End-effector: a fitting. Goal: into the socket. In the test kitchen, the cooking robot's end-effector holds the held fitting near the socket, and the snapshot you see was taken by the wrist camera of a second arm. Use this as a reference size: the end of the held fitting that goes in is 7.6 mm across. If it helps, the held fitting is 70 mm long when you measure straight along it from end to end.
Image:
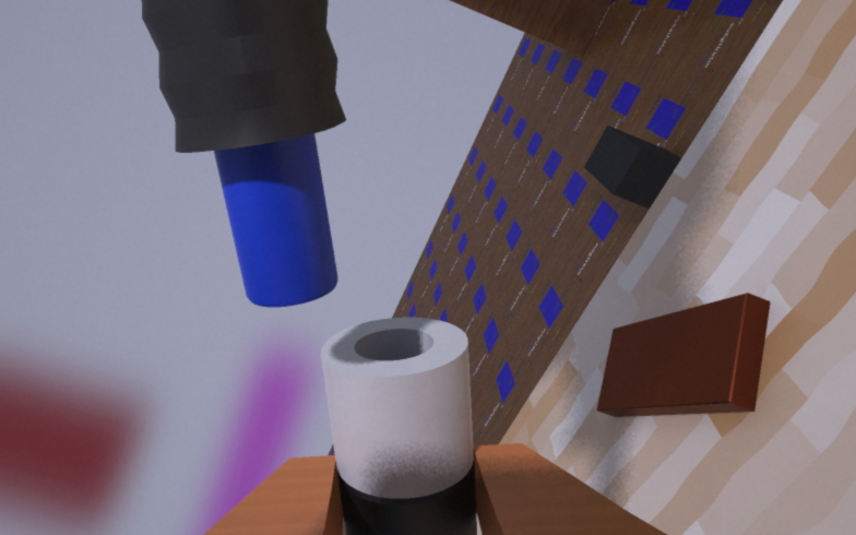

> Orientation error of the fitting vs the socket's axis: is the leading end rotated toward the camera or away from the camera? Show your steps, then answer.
If it were straight, the fitting would be seen about 73° from end-on
It's seen about 71° from end-on
Its rear end leans 73 - 71 = 2° toward the camera, so its leading end points away from the camera
So: Away
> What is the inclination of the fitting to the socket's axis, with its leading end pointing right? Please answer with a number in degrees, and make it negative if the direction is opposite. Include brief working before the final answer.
Leading end at (293, 289)
20 mm back along its center line: (241, 20)
If it were straight, that would be at (252, 19)
The difference has a component of 10.2 px left
At about 14.37 px/mm, that's 10.2 / 14.37 = 0.7 mm
Its rear end leans asin(0.7 / 20) = 2° that way, so its leading end points right
So: 2
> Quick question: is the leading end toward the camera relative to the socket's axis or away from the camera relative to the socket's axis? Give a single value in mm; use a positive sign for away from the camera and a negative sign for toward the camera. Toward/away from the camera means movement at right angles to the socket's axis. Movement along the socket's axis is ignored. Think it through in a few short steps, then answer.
Leading end at (293, 289), socket at (393, 343)
Gap along the axis ≈ 10.0 mm
Pushed straight in, it lands at (309, 399)
Its miss has a component of 44.6 px toward the camera
Scale that way ≈ 4.5 px/mm
Offset = 44.6 / 4.5 = 9.9 mm
So: -9.9
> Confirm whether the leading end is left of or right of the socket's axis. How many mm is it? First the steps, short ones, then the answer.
Leading end at (293, 289), socket at (393, 343)
Gap along the axis ≈ 10.0 mm
Pushed straight in, it lands at (309, 399)
Its miss has a component of 89.6 px left
Scale that way ≈ 10.59 px/mm
Offset = 89.6 / 10.59 = 8.5 mm
So: 8.5 mm left
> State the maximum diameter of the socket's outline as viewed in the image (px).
80
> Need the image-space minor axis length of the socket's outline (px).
31
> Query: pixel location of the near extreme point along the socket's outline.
(398, 360)
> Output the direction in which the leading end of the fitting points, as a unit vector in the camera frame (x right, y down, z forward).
[0.15, 0.91, 0.38]
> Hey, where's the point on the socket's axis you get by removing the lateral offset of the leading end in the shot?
(384, 248)
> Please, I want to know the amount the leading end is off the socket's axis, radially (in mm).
13.0
